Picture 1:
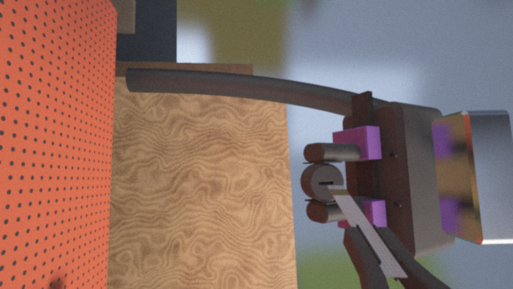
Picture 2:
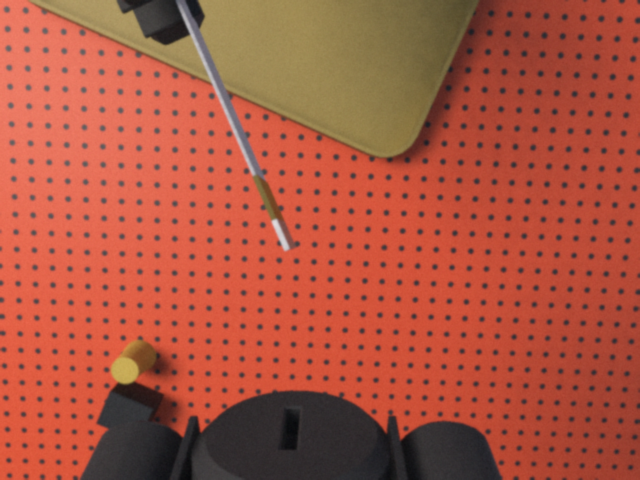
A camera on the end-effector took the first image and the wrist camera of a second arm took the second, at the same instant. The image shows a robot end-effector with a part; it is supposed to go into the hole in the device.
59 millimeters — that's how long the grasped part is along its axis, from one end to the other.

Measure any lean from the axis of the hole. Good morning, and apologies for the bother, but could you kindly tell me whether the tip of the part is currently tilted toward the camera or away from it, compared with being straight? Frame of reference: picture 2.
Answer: Toward
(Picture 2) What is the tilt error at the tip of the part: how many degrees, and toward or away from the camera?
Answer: 10° toward the camera
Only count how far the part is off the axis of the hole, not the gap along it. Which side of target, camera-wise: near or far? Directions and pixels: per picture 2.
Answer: Far.
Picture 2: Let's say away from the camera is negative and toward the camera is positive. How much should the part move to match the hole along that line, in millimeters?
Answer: +4.5 mm
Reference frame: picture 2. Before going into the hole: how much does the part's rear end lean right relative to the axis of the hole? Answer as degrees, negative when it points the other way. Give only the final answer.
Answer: -23
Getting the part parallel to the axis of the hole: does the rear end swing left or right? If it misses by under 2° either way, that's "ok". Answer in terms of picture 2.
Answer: Right
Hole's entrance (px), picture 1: [326, 183]
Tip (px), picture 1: [335, 186]
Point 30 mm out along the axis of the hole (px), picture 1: [350, 186]
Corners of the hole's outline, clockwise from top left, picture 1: [318, 181], [333, 181], [333, 184], [318, 184]
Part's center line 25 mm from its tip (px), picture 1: [352, 213]
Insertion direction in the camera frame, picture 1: [-0.14, 0.10, 0.99]
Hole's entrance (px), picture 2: [291, 426]
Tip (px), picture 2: [291, 249]
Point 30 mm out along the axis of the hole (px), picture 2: [289, 190]
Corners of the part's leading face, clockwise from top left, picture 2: [284, 251], [289, 248], [296, 247], [292, 249]
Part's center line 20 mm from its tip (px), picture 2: [230, 110]
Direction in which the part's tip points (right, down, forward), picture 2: [0.40, 0.91, -0.02]
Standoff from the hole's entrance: 22.2 mm
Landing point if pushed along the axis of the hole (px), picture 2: [292, 408]
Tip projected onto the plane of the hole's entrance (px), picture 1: [319, 183]
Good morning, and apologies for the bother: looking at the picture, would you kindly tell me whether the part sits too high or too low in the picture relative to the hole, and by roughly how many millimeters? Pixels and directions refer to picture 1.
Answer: Too low, by 0.9 mm
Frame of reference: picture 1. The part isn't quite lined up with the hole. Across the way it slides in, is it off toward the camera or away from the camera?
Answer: toward
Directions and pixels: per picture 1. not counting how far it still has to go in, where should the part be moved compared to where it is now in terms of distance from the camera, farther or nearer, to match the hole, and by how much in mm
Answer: farther, 4.4 mm
